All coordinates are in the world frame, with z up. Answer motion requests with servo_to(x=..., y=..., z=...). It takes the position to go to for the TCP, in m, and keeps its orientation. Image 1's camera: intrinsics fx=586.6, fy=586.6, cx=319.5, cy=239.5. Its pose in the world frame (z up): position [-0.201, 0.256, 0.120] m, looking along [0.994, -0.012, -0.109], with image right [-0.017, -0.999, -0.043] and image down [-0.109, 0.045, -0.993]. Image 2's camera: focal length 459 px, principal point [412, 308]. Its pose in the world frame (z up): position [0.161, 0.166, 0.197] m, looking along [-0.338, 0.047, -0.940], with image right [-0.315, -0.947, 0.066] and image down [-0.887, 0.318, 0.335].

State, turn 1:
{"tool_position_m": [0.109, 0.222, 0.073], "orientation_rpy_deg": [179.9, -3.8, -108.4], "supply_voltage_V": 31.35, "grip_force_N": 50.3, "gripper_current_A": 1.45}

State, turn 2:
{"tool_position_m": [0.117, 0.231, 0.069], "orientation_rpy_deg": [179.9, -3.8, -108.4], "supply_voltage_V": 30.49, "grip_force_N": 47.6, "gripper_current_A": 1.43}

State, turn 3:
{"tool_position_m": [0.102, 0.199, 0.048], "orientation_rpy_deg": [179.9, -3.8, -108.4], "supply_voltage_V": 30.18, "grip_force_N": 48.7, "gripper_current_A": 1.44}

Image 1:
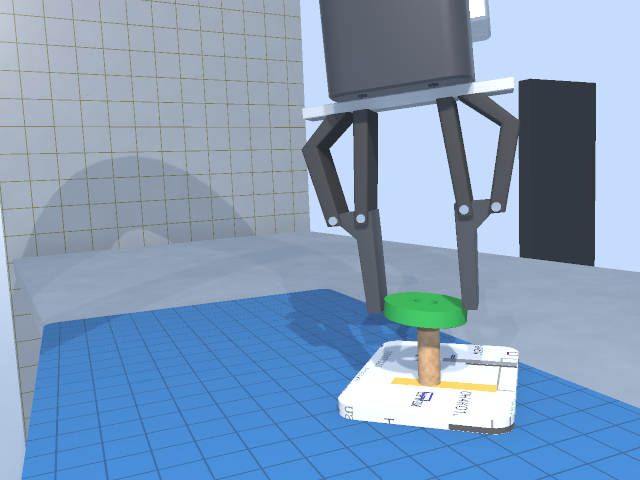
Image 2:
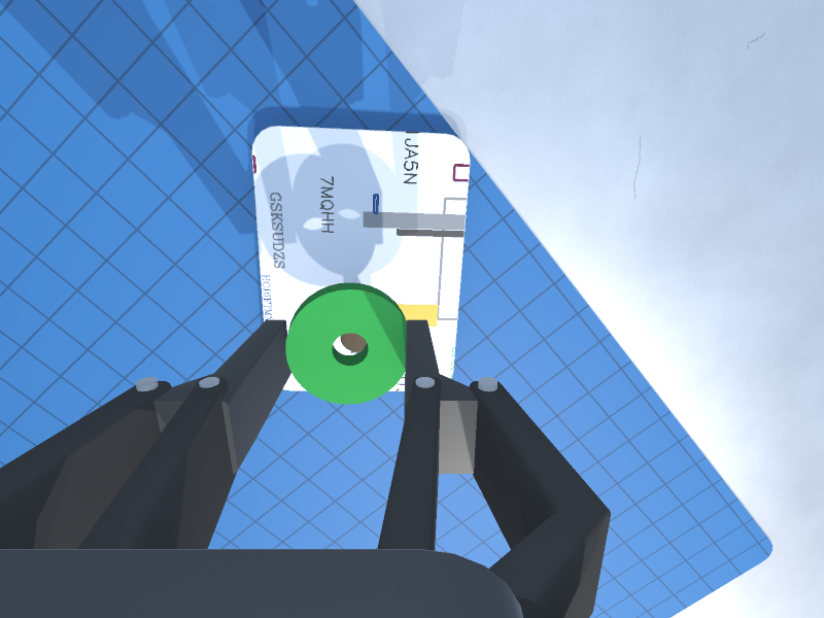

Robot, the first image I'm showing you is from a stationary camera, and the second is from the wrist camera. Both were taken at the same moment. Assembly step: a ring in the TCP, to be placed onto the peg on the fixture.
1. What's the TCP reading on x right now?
0.102
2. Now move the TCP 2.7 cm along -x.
servo_to(x=0.075, y=0.199, z=0.048)
